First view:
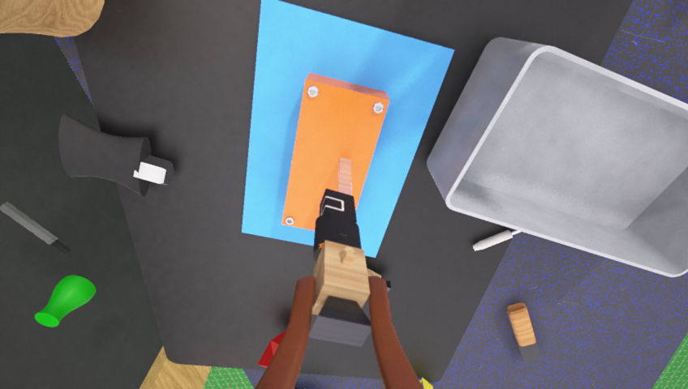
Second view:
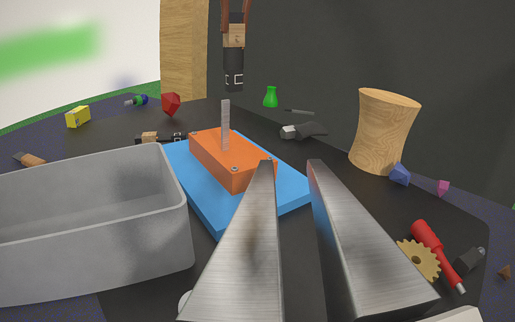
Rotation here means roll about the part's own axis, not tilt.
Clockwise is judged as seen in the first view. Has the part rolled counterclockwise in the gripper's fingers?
No
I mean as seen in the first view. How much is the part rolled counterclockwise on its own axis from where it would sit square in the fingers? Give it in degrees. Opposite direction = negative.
-19.6
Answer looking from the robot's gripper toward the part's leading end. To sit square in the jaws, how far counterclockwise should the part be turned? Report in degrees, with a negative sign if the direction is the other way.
19.6
